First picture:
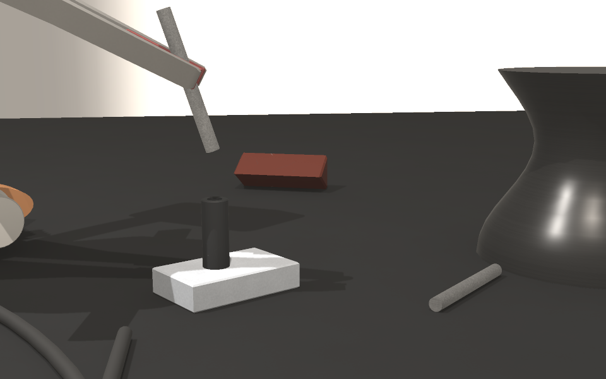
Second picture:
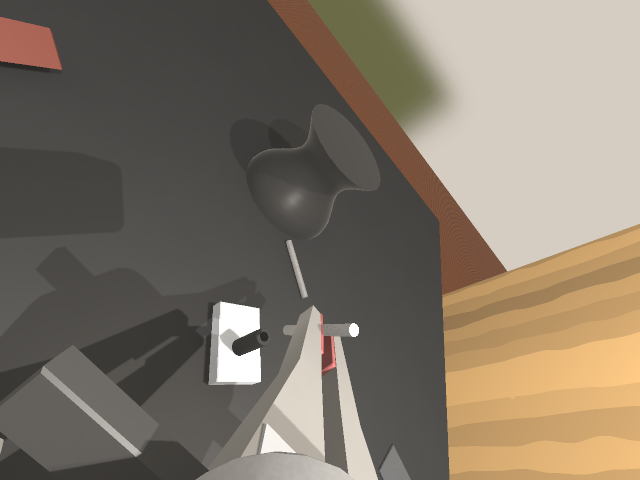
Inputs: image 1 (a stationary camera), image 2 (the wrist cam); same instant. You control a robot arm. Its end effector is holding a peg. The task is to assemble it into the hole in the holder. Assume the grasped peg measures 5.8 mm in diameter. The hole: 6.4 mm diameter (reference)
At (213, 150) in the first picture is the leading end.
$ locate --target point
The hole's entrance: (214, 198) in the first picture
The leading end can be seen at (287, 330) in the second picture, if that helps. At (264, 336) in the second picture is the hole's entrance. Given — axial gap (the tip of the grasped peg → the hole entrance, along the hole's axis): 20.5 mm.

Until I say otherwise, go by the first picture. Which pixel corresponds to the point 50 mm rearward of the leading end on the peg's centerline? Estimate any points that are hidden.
(170, 31)
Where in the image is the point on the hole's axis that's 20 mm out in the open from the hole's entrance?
(213, 151)
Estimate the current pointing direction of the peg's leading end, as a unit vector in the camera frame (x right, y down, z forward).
[0.30, 0.92, 0.23]
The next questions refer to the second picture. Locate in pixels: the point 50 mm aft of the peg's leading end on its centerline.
(341, 330)
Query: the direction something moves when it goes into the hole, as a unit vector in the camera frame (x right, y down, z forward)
[-0.70, 0.43, 0.57]
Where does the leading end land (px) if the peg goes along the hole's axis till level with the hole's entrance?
(266, 338)
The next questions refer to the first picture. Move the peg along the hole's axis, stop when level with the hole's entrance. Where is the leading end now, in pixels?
(214, 199)
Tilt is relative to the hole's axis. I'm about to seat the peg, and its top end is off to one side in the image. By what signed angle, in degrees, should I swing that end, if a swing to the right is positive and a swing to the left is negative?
18°
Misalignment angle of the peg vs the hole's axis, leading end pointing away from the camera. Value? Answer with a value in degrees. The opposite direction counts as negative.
+1
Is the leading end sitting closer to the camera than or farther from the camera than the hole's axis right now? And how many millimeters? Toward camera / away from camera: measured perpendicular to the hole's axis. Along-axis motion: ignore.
closer, 2 mm
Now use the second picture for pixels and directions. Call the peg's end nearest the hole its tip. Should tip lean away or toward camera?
toward
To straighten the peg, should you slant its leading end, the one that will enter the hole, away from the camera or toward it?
toward
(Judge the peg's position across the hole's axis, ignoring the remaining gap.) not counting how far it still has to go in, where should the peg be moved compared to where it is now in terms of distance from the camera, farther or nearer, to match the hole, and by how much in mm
nearer, 1 mm
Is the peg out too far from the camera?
Yes
